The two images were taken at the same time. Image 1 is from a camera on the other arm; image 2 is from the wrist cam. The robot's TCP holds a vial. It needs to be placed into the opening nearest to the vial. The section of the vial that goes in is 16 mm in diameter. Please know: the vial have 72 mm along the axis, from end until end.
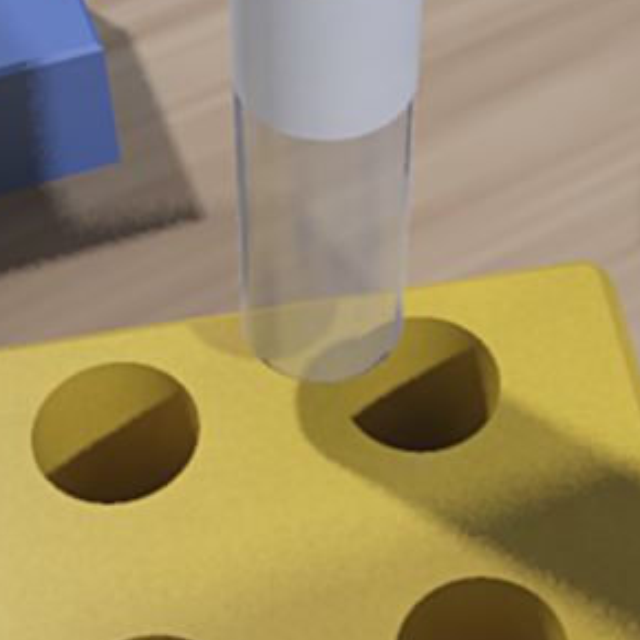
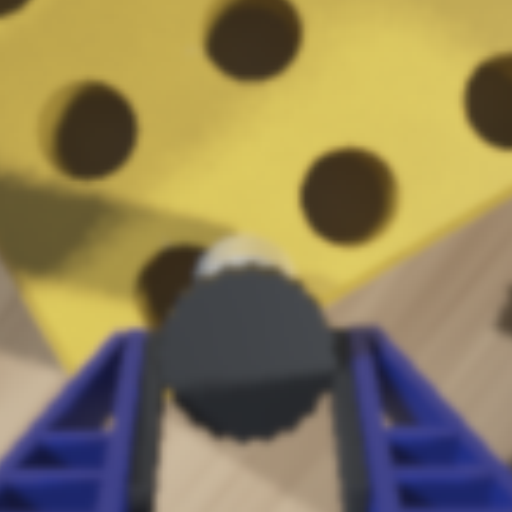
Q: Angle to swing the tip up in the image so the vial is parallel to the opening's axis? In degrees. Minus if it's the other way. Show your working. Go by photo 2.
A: Tip at (246, 285)
50 mm back along its center line: (246, 330)
If it were straight, that would be at (247, 303)
The difference has a component of 26.2 px down in the image
At about 7.96 px/mm, that's 26.2 / 7.96 = 3.3 mm
Its rear end leans asin(3.3 / 50) = 4° that way, so its tip points up in the image
Answer: -4
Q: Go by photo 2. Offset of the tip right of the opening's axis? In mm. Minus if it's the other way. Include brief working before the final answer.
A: Tip at (246, 285), opening at (185, 294)
Gap along the axis ≈ 8.4 mm
Pushed straight in, it lands at (246, 283)
Its miss has a component of 61.1 px right
Scale that way ≈ 6.2 px/mm
Offset = 61.1 / 6.2 = 9.9 mm
Answer: 9.9
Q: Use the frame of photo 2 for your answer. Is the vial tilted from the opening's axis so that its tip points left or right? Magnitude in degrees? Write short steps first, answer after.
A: Tip at (246, 285)
50 mm back along its center line: (246, 330)
If it were straight, that would be at (247, 303)
The difference has a component of 0.7 px left
At about 7.97 px/mm, that's 0.7 / 7.97 = 0.1 mm
Its rear end leans asin(0.1 / 50) = 0° that way
Answer: 0 degrees
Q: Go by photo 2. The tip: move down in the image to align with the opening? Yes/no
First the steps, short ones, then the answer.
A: Tip at (246, 285), opening at (185, 294)
Gap along the axis ≈ 8.4 mm
Pushed straight in, it lands at (246, 283)
Its miss has a component of 11.2 px up in the image
Scale that way ≈ 6.19 px/mm
Offset = 11.2 / 6.19 = 1.8 mm
Answer: Yes
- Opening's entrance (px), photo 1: (420, 383)
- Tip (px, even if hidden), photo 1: (322, 323)
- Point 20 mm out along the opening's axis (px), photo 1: (424, 269)
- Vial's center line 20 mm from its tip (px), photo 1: (324, 191)
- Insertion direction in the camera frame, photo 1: [-0.08, 0.62, 0.78]
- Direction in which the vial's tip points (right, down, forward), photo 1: [-0.10, 0.67, 0.74]
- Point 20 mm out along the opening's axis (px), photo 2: (180, 301)
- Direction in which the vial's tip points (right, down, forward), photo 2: [0.01, -0.15, 0.99]
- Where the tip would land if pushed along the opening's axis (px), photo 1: (324, 369)
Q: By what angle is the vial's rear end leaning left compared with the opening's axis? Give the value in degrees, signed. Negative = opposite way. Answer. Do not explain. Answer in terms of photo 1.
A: -1
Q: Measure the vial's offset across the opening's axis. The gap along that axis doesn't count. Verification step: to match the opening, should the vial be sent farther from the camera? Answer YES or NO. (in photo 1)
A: NO
